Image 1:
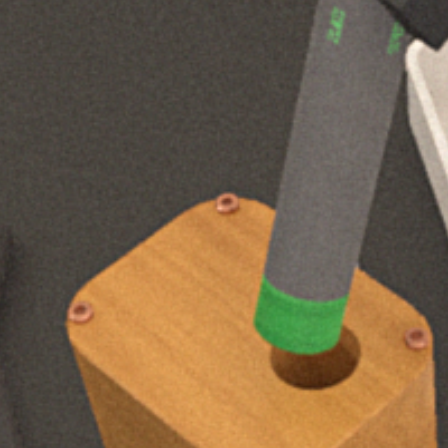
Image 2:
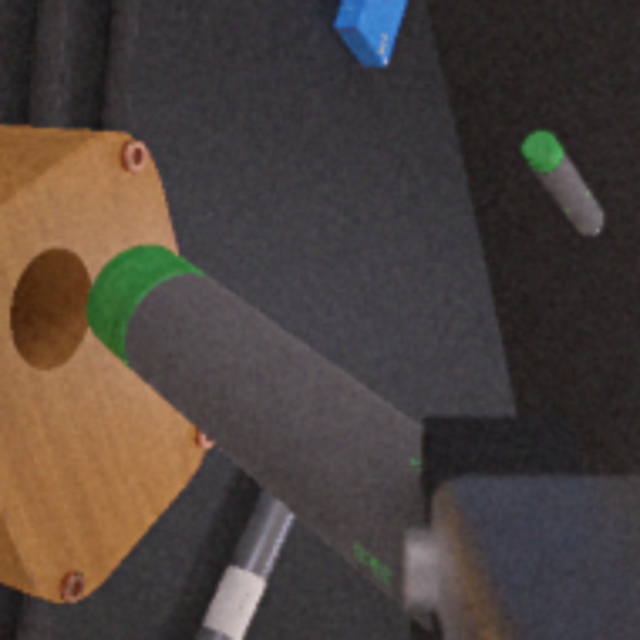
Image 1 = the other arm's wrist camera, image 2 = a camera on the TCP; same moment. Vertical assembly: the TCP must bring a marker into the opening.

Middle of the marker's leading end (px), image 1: (295,333)
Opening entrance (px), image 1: (315,353)
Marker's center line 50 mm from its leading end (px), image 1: (355,59)
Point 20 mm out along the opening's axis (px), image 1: (305,279)
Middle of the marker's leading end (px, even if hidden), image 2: (134,295)
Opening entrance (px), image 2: (52,309)
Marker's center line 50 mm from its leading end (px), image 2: (387,495)
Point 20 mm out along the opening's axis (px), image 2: (176,332)
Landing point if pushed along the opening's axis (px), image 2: (71,284)
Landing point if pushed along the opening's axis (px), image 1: (300,371)
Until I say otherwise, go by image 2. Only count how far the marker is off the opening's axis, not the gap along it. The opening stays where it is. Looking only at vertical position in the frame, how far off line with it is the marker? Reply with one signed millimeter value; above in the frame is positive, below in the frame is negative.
+3.5 mm
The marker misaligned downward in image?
No
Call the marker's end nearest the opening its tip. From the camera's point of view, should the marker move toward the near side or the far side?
Toward the near side.
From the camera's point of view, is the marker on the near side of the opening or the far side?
The far side.
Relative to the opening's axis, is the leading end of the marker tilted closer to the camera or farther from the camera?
Farther
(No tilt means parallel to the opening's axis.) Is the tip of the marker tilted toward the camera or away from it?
away
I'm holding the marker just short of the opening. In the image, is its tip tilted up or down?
Up
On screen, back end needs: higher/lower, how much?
Higher, 17°
